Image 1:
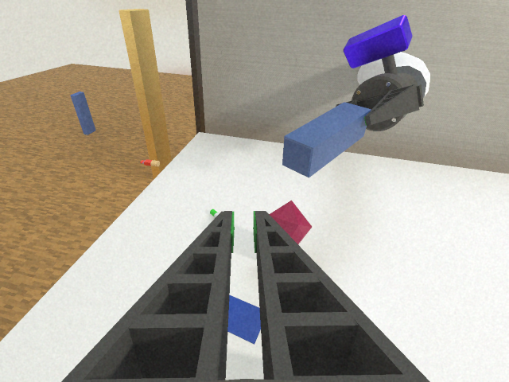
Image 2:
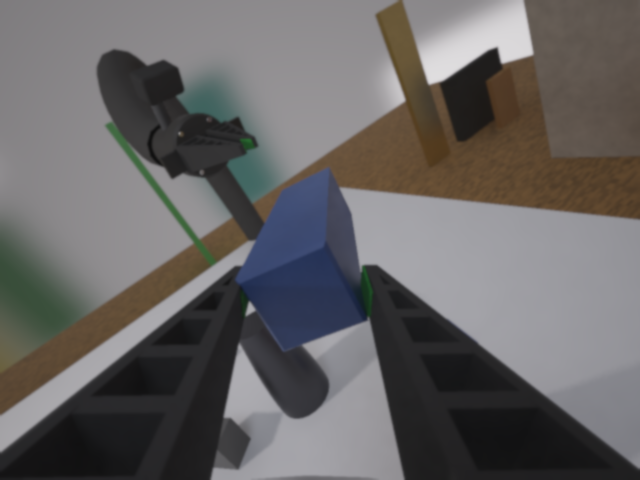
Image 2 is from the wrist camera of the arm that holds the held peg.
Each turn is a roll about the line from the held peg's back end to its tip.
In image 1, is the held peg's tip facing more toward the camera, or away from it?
Toward
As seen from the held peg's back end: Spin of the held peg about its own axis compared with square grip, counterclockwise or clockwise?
Counterclockwise
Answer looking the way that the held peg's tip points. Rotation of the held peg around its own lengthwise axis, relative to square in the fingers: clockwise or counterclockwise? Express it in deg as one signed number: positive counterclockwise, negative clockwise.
+27
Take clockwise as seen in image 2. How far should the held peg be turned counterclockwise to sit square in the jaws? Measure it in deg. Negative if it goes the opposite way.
-27
